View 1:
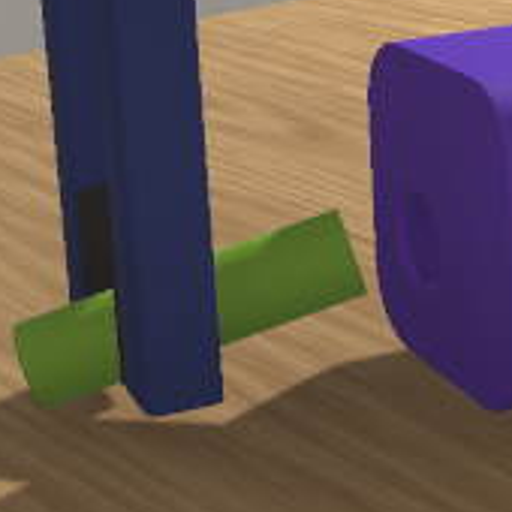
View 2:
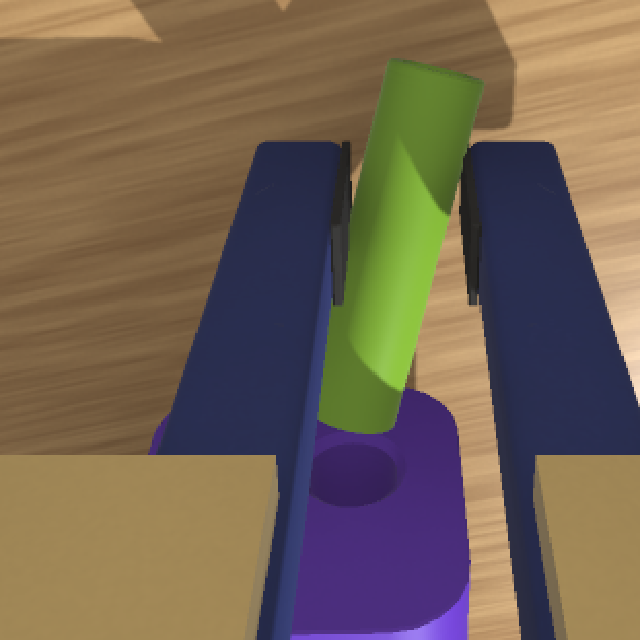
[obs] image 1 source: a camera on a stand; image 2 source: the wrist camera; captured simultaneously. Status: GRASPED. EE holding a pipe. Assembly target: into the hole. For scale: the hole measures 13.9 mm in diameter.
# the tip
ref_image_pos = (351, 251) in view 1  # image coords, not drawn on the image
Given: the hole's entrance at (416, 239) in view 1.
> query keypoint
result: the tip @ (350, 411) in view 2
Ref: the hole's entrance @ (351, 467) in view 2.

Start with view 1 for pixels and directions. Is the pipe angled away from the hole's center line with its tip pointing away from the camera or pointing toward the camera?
toward

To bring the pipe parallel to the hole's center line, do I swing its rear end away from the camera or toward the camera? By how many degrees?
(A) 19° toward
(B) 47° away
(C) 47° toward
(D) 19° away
A

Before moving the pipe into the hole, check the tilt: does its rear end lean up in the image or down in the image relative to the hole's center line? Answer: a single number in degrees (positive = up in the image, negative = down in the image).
-9

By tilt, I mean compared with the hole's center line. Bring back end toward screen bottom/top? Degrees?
Toward screen top, 9°
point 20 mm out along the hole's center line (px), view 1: (294, 261)
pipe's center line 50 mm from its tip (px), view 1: (38, 363)
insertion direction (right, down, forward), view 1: [0.93, -0.15, 0.33]
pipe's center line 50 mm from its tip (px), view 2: (434, 80)
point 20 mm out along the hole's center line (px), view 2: (348, 359)
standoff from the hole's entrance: 10.7 mm
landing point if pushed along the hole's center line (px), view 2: (351, 467)
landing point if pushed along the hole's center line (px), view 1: (416, 239)
